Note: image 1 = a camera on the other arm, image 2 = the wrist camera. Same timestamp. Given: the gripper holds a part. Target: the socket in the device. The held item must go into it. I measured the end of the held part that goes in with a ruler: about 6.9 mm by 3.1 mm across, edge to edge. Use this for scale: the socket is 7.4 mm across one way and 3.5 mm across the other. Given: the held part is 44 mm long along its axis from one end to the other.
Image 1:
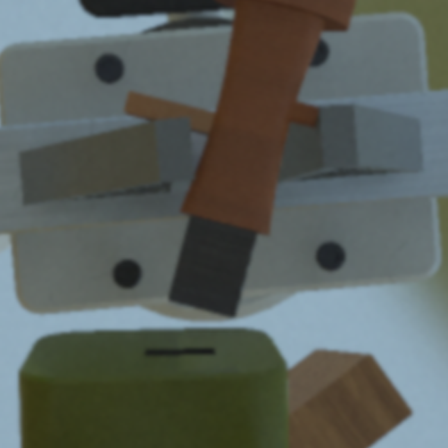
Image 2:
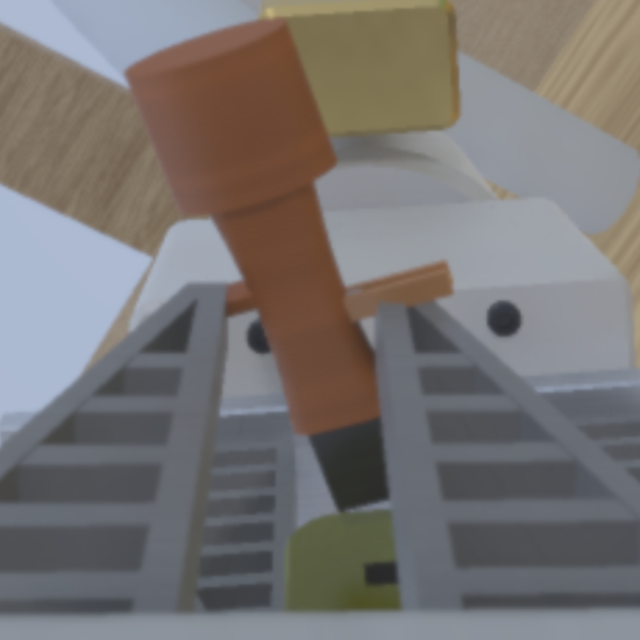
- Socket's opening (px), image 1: [180, 351]
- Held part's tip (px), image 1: [201, 309]
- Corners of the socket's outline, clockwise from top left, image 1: [145, 349], [214, 347], [216, 354], [144, 356]
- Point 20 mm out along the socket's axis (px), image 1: [176, 161]
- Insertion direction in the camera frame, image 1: [0.02, 1.00, 0.08]
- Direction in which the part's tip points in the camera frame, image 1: [-0.26, 0.97, -0.04]
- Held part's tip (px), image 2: [376, 493]
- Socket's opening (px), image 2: [406, 571]
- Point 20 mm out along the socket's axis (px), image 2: [396, 350]
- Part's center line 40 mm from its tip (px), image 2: [221, 91]
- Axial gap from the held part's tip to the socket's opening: 5.1 mm
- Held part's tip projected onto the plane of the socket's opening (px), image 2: [378, 547]
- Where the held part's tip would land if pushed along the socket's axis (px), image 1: [202, 359]

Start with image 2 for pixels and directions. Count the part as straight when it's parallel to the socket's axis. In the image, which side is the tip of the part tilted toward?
Right

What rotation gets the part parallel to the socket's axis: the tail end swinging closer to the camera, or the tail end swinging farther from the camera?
Farther

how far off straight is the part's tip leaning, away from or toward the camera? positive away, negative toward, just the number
+7°

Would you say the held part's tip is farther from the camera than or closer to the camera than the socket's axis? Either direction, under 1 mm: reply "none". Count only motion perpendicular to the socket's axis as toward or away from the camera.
Farther

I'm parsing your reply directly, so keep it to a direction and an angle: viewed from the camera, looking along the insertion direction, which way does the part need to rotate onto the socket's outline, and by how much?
counterclockwise 9°

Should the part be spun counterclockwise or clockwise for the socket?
Counterclockwise

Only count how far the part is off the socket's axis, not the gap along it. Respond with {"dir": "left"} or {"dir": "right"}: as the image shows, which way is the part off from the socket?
{"dir": "left"}

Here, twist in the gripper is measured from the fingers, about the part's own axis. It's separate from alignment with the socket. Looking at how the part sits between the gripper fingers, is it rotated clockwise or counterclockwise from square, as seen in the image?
Clockwise

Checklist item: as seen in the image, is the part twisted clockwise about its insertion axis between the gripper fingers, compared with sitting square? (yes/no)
Yes

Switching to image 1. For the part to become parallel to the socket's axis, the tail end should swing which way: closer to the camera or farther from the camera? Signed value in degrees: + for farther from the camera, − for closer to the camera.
-7

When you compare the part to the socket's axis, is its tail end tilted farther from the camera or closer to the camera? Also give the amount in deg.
Farther, 7 degrees
